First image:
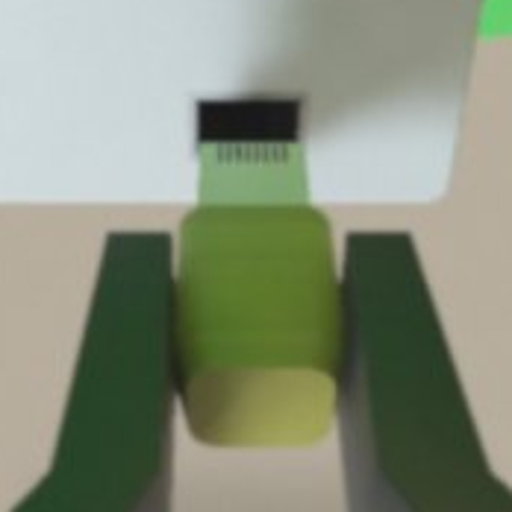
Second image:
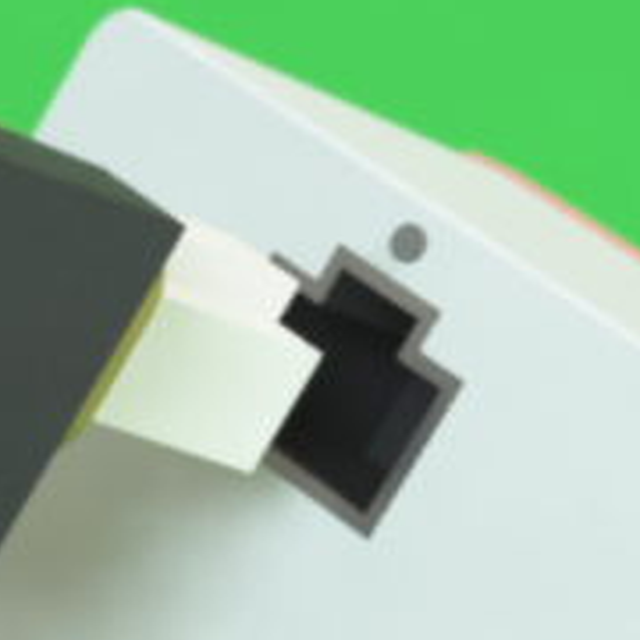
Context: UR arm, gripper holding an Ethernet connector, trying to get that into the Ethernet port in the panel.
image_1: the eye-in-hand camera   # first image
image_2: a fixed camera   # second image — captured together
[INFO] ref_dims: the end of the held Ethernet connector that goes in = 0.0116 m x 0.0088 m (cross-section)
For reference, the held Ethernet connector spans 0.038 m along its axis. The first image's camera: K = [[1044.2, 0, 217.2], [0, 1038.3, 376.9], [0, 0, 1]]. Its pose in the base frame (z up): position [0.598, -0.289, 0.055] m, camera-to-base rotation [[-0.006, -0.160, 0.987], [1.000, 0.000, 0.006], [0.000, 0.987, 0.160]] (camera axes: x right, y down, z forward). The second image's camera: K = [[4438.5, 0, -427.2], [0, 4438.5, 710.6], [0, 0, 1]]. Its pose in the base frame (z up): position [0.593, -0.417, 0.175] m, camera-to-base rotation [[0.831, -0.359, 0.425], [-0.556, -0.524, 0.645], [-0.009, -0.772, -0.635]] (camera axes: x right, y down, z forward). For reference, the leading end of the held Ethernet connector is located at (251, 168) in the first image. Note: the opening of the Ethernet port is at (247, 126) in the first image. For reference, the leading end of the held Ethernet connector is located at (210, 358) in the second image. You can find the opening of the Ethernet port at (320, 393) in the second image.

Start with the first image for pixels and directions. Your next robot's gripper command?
It's lined up and straight, so guide it straight in.
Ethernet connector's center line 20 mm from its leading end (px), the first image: (255, 280)
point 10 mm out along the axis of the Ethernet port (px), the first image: (249, 174)
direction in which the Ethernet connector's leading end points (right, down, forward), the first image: [0.00, -0.70, 0.71]
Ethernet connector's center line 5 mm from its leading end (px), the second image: (150, 336)
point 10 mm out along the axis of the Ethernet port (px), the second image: (206, 352)
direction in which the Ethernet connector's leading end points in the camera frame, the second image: [0.68, 0.15, 0.72]
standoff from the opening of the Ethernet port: 9 mm
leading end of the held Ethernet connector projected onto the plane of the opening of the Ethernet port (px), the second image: (315, 395)
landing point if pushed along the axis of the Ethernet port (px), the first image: (249, 125)
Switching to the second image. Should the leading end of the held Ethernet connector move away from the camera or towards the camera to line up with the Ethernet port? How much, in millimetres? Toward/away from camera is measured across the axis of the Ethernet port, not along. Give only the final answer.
0 mm
